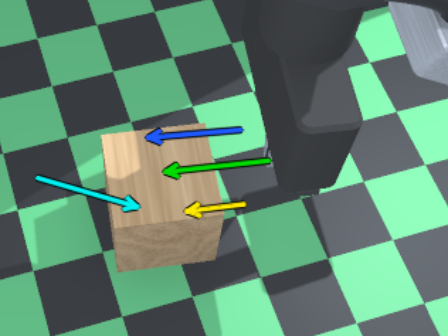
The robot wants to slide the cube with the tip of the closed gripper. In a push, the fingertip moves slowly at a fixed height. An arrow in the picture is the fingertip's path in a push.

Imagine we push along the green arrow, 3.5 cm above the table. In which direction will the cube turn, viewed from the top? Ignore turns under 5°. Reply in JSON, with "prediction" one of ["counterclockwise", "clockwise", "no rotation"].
{"prediction": "counterclockwise"}
